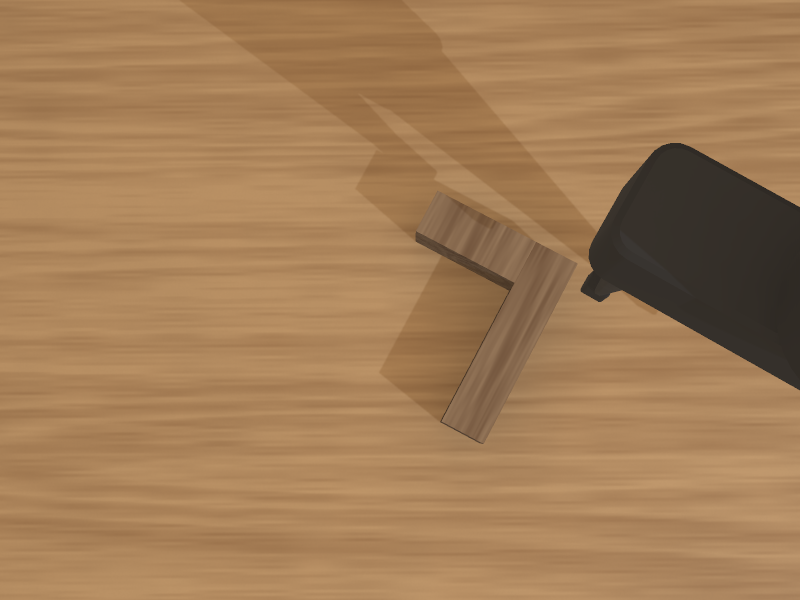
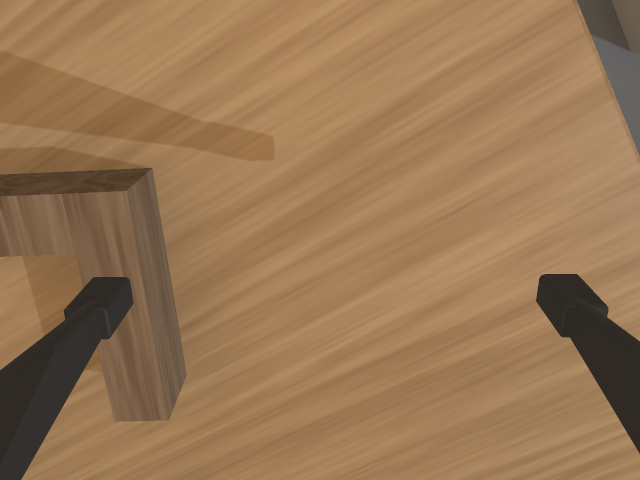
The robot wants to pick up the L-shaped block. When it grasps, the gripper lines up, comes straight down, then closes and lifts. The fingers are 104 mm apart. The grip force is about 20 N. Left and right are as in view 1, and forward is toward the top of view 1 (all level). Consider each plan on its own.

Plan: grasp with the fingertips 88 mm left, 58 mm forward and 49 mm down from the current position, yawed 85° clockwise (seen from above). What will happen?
It's held firmly, and lifts cleanly.

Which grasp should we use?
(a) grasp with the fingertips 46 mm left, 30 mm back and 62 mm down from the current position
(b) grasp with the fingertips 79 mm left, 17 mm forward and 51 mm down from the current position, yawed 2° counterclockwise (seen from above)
(b)

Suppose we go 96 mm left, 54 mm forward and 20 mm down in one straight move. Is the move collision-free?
Yes.
